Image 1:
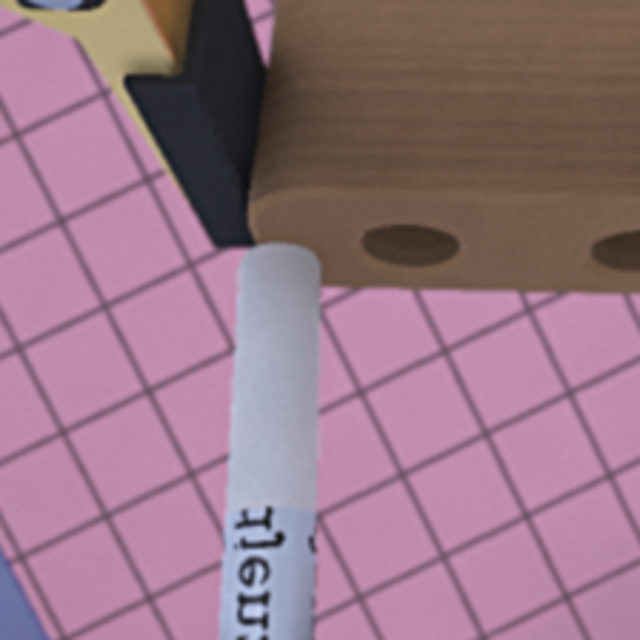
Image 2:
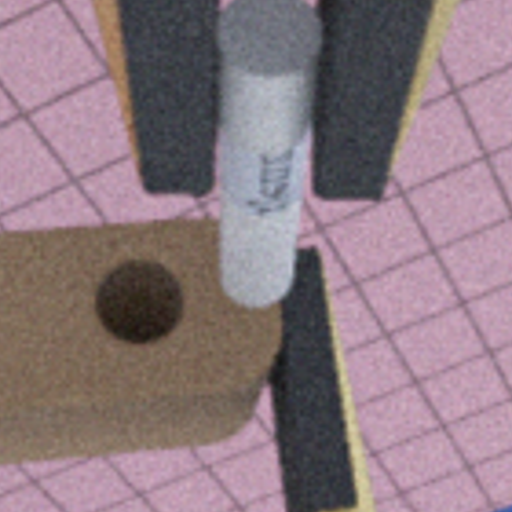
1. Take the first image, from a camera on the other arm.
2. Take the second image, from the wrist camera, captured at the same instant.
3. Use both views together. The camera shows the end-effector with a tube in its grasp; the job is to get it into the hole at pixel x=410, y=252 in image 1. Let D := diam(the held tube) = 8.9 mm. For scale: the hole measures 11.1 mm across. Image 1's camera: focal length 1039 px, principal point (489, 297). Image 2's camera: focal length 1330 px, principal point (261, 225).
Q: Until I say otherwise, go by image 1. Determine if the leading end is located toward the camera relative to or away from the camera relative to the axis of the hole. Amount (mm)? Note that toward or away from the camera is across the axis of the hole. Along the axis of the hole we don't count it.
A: Away, 4 mm
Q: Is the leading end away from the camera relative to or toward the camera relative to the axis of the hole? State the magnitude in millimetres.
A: Away, 4 mm
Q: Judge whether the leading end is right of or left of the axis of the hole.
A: Left
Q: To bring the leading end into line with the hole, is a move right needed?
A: Yes
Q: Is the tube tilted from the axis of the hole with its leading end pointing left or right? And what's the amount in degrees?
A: Left, 4 degrees
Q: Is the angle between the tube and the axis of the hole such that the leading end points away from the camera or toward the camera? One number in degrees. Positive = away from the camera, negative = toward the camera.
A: 0
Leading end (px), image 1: (280, 259)
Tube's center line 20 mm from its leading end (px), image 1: (274, 431)
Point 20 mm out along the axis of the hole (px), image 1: (400, 425)
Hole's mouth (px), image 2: (139, 298)
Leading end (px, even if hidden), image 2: (255, 275)
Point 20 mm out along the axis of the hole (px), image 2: (141, 237)
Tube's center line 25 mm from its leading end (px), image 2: (260, 192)
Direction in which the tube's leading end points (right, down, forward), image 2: [-0.02, 0.39, 0.92]
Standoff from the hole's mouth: 0 mm
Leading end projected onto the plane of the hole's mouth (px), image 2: (255, 276)
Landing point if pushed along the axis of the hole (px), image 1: (281, 256)
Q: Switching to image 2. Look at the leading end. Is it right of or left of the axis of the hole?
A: Right
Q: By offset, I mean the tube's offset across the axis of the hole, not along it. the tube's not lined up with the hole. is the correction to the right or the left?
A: to the left
